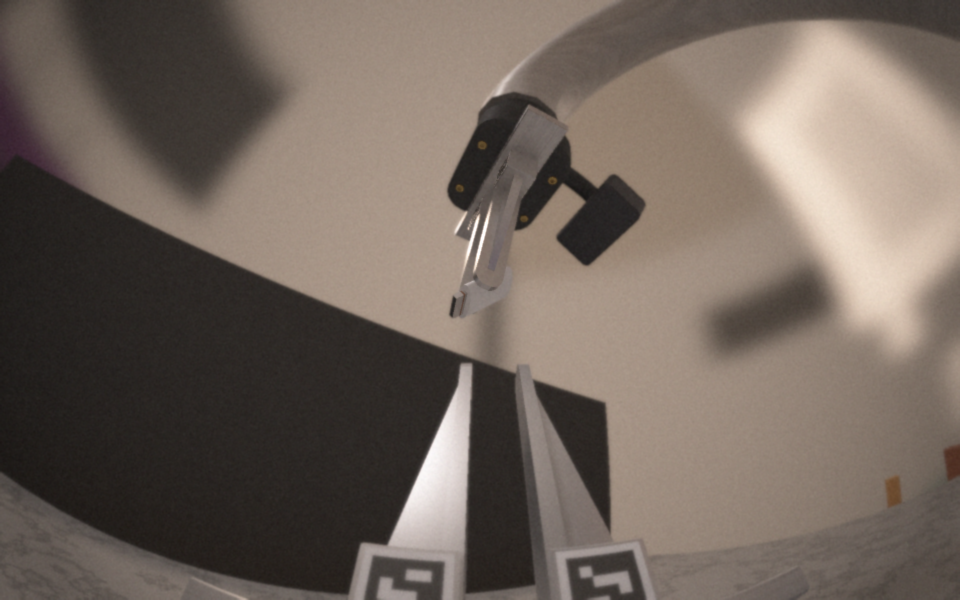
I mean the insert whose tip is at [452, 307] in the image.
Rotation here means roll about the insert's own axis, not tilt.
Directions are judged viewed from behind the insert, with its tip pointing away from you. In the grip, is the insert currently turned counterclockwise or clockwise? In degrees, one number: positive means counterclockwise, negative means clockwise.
-19

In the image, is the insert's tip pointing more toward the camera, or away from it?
Toward

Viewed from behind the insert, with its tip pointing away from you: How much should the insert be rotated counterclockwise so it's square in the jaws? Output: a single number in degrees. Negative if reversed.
19
